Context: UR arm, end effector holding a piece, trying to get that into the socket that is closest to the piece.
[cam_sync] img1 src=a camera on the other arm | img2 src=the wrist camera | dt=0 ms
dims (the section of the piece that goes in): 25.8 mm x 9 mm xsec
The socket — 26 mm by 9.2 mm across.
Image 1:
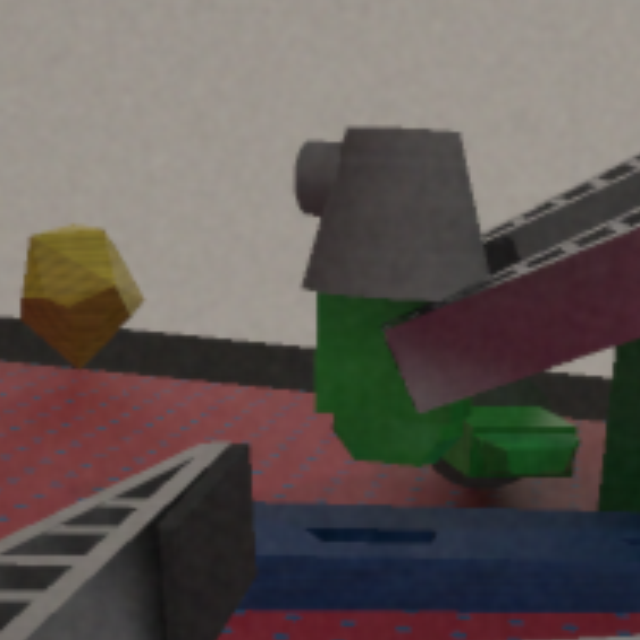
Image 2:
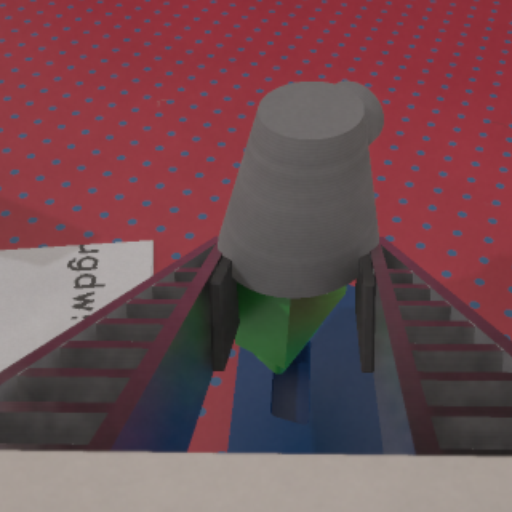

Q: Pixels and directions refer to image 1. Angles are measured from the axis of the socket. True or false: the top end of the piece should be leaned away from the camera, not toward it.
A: False
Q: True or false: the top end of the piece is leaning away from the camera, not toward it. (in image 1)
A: True
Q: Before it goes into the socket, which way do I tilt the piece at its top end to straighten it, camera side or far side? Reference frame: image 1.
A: Camera side
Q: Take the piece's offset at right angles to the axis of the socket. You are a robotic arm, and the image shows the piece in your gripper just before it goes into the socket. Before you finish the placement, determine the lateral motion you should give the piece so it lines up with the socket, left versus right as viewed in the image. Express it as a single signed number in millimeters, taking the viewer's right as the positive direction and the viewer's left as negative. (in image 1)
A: -2 mm
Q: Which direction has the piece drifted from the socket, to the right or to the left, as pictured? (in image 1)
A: It has drifted to the right.
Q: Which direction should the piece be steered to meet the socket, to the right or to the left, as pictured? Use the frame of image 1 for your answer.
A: It should be steered to the left.
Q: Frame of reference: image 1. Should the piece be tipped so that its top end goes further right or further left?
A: right
